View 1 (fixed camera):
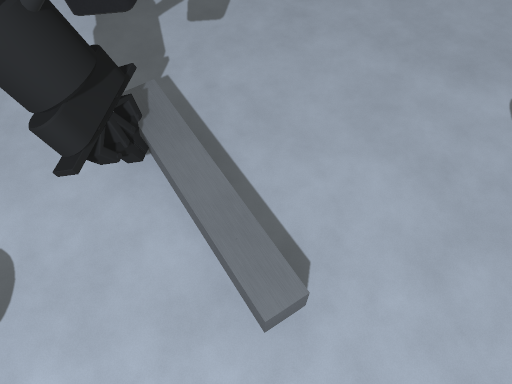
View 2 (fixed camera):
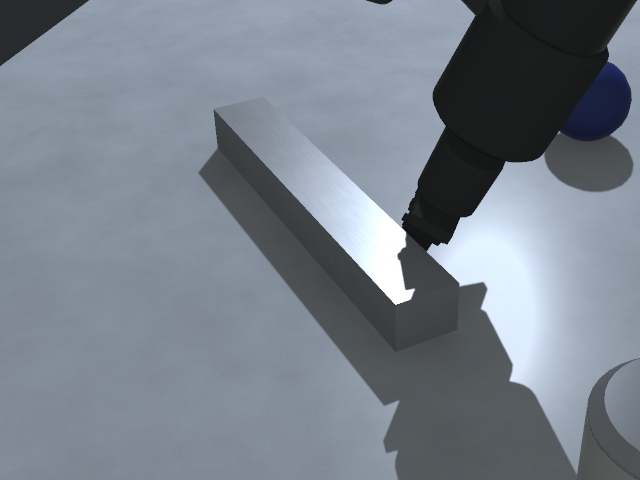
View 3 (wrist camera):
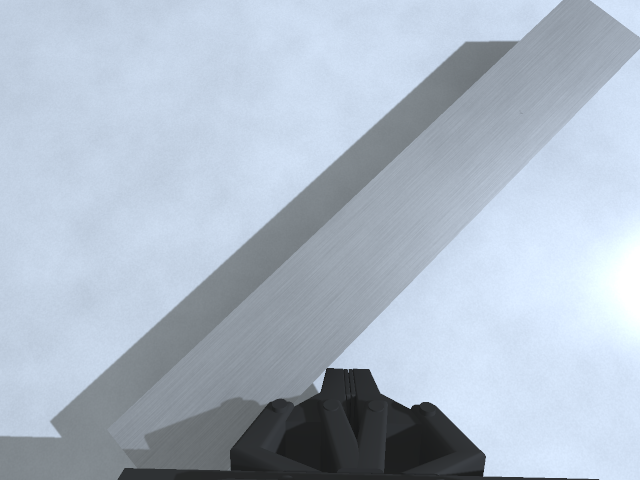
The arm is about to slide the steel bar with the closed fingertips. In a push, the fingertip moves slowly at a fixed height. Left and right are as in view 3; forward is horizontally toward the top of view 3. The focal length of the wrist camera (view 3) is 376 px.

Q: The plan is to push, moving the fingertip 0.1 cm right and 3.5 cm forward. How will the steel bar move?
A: It slides, and turns clockwise by about 10° (seen from above).

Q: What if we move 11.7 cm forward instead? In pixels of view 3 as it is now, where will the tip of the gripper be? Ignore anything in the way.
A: [342, 100]

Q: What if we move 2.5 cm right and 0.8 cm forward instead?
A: [415, 368]

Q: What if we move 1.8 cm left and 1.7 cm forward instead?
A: [299, 341]

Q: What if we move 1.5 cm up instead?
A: [349, 399]

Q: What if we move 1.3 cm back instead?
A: [347, 430]
